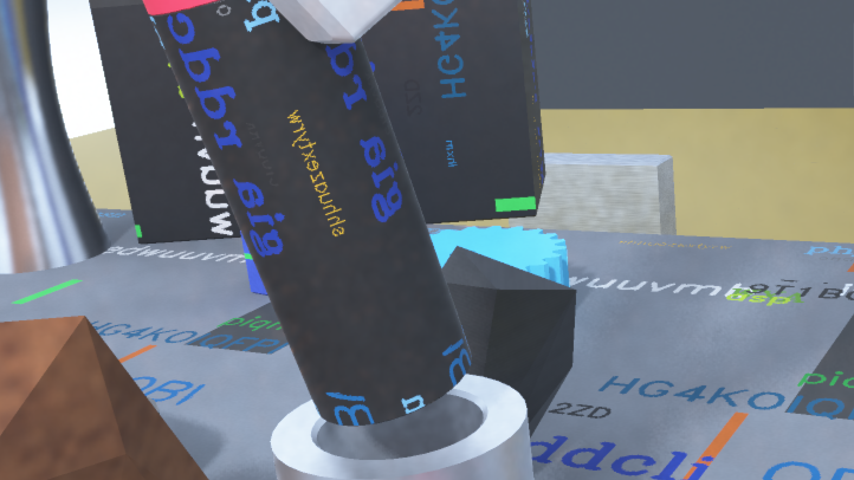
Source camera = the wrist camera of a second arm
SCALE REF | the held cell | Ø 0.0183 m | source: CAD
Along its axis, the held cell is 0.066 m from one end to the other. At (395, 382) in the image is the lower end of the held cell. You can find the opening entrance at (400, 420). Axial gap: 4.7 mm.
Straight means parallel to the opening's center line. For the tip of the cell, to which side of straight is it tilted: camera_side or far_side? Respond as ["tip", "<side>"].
["tip", "far_side"]

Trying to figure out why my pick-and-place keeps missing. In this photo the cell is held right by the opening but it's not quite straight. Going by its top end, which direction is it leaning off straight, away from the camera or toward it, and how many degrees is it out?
Toward the camera, 4°

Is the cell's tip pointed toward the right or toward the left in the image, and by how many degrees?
Toward the right, 12°

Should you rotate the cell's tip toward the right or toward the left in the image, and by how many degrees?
Toward the left, 12°
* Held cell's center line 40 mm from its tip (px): (262, 38)
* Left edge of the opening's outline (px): (316, 432)
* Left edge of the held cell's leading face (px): (317, 409)
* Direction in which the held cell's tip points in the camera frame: [0.27, 0.87, 0.42]
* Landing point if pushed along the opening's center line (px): (400, 420)
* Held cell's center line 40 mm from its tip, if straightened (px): (345, 18)
